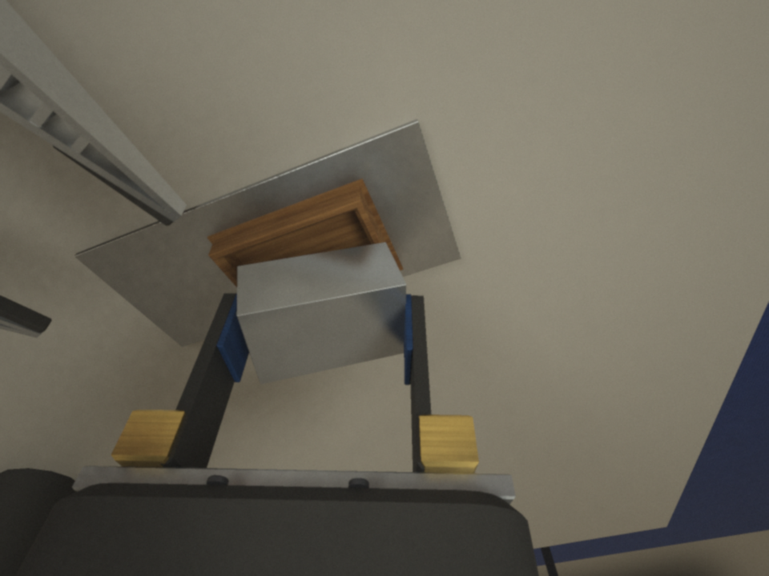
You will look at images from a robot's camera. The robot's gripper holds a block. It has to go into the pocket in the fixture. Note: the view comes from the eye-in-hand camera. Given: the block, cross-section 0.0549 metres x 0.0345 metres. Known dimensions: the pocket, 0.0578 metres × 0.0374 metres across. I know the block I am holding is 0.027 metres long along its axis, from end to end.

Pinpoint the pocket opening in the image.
(308,270)
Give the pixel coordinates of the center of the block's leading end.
(319,289)
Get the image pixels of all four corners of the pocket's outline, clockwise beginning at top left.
(222,259), (354,212), (388,279), (271,316)
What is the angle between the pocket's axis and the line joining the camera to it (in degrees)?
41 degrees
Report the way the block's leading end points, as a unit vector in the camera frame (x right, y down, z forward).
[-0.26, -0.61, 0.75]
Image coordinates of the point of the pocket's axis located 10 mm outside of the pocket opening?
(307,286)
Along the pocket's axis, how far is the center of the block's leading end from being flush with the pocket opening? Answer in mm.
12.6 mm
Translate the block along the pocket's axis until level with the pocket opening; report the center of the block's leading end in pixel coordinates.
(321,268)
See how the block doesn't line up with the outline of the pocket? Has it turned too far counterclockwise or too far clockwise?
clockwise
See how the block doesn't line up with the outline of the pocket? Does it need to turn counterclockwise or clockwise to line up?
counterclockwise
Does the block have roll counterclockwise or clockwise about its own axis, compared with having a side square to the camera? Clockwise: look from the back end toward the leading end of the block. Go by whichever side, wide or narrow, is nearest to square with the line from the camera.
clockwise
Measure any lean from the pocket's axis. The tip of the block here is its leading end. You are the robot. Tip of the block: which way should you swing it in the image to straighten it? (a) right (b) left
a
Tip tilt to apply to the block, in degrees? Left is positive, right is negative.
-10°
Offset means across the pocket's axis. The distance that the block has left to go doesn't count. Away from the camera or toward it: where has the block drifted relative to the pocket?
Toward it
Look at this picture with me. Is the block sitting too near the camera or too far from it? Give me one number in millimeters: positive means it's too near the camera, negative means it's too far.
+1.6 mm
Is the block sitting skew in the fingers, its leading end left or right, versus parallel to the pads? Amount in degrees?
left, 16 degrees
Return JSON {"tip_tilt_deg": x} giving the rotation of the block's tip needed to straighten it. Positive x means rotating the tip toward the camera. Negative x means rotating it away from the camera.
{"tip_tilt_deg": 6}
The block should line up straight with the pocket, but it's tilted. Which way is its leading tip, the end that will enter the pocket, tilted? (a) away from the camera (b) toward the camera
a
